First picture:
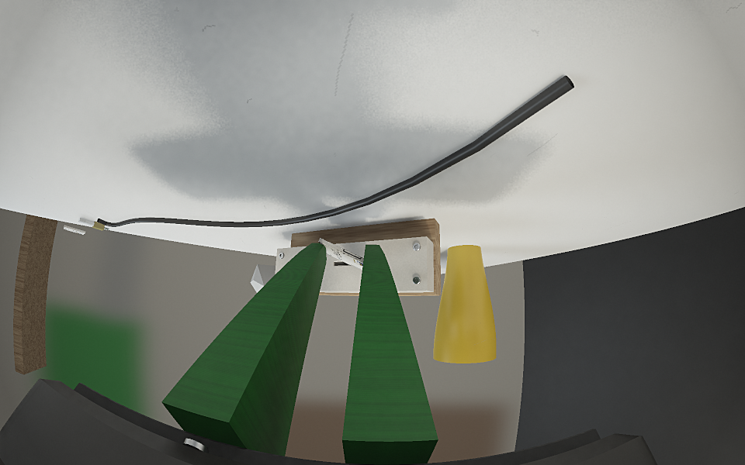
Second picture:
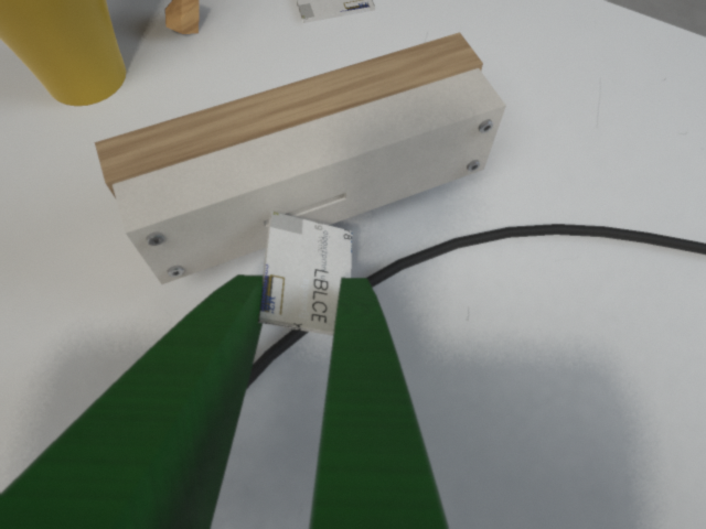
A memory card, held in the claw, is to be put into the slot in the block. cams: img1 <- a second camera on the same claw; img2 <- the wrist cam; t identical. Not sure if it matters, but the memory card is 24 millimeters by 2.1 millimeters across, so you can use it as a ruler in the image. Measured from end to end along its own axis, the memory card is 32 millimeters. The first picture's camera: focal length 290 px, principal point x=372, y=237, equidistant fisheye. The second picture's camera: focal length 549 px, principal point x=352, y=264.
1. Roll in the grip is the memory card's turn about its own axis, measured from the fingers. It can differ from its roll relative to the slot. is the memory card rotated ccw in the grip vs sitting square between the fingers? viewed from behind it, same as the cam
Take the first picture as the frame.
no
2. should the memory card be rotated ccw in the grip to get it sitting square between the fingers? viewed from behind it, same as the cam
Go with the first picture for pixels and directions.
yes
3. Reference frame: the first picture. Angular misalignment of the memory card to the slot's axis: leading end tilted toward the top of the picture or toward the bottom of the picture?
Down
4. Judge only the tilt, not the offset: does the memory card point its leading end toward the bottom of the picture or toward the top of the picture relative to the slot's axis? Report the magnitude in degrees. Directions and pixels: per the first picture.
Down, 7.8°
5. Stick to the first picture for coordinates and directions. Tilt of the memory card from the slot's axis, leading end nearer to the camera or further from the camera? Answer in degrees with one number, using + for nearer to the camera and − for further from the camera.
-23.5
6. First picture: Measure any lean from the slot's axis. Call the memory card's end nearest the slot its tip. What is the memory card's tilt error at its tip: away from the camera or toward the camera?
The tip is off by 23.5° away from the camera.
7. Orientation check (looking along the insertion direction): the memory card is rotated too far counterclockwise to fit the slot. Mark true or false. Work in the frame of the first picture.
False
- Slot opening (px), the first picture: x=351, y=262
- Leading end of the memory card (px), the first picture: x=347, y=261
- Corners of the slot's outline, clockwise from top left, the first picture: x=333, y=261, x=369, y=260, x=369, y=264, x=333, y=265
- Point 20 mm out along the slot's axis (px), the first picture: x=333, y=257
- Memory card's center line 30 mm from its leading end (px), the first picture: x=341, y=250
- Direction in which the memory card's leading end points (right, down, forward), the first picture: [0.00, 0.25, 0.97]
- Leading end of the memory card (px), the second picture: x=311, y=222
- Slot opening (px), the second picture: x=305, y=209
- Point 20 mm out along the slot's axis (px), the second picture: x=332, y=266
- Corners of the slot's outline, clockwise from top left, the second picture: x=265, y=221, x=345, y=193, x=345, y=198, x=266, y=226
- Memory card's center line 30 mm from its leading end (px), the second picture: x=304, y=322
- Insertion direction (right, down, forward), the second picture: [-0.39, -0.81, 0.43]
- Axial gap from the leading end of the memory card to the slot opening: 4.8 mm
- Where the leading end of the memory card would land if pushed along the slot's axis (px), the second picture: x=305, y=209
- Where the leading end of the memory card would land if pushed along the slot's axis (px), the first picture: x=351, y=262
